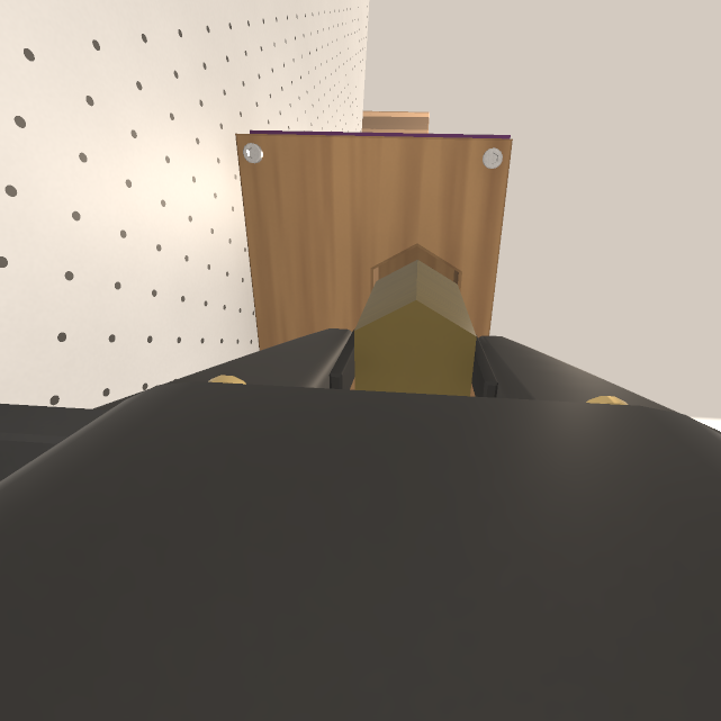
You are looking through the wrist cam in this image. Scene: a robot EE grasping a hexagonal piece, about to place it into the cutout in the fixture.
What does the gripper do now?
It's lined up and straight, so push it straight in.
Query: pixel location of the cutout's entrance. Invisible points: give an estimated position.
(414,295)
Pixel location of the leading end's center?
(415,305)
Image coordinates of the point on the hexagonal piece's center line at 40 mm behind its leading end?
(413,363)
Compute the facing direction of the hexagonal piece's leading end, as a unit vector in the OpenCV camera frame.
[0.06, -0.34, 0.94]
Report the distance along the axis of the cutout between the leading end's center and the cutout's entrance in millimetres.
9 mm
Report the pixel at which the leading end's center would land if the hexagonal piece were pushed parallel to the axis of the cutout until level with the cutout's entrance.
(416,296)
